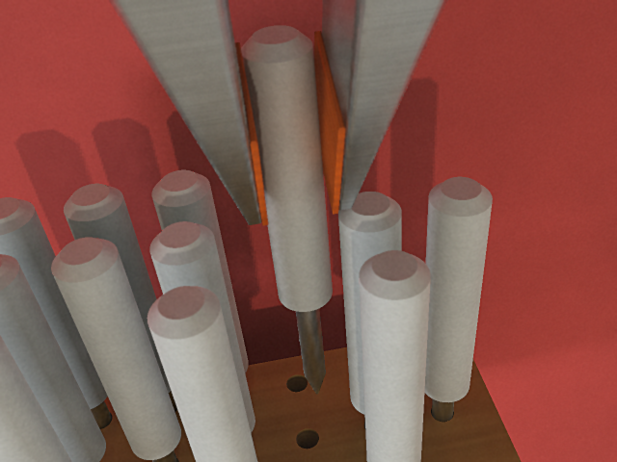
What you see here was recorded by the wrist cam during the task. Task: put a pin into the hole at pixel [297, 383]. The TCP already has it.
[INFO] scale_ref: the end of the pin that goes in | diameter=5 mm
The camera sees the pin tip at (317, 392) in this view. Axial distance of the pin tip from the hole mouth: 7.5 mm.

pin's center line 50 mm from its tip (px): (297, 228)
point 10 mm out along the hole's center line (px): (293, 357)
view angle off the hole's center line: 38°
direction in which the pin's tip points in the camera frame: [0.07, 0.77, 0.64]
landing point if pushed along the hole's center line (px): (319, 411)

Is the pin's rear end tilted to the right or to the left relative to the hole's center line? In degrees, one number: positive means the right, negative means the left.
0

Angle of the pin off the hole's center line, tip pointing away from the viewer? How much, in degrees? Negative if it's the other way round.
0

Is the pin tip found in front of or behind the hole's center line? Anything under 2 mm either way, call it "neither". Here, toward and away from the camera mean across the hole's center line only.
in front

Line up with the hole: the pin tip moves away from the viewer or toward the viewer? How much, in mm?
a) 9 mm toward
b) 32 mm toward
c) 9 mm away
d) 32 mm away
c
